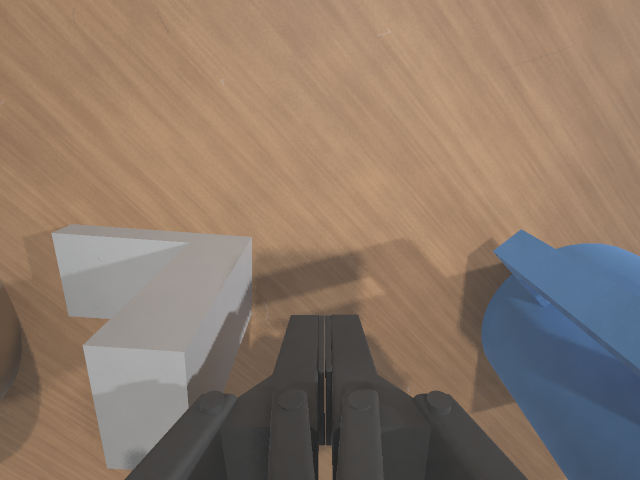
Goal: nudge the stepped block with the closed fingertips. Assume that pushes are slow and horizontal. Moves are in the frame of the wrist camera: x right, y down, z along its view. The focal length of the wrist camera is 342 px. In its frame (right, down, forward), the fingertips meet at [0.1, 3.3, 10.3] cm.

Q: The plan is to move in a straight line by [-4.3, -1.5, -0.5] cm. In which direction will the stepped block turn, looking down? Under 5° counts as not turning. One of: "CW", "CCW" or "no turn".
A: CCW

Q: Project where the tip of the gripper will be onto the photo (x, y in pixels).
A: [173, 300]

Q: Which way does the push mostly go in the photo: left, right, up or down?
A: left

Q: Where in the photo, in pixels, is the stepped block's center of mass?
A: [177, 308]

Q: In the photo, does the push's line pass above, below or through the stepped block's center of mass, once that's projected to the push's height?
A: Above it
